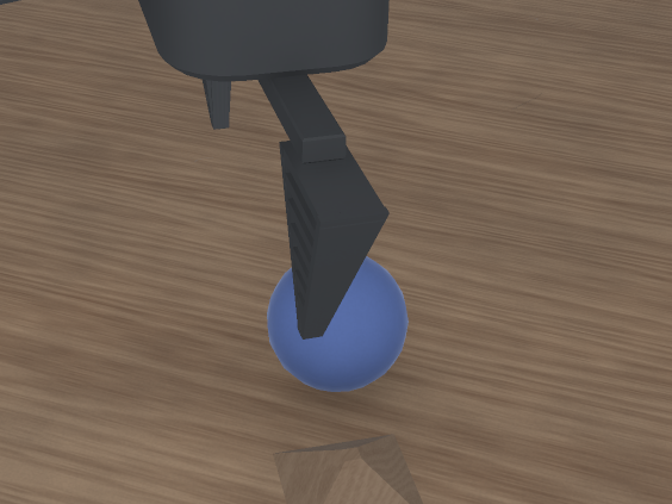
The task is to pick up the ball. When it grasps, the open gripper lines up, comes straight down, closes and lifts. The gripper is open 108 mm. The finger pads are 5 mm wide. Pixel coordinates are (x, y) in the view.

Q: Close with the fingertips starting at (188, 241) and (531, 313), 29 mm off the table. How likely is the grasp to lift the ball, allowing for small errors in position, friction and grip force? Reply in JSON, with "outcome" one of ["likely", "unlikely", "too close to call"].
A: {"outcome": "too close to call"}
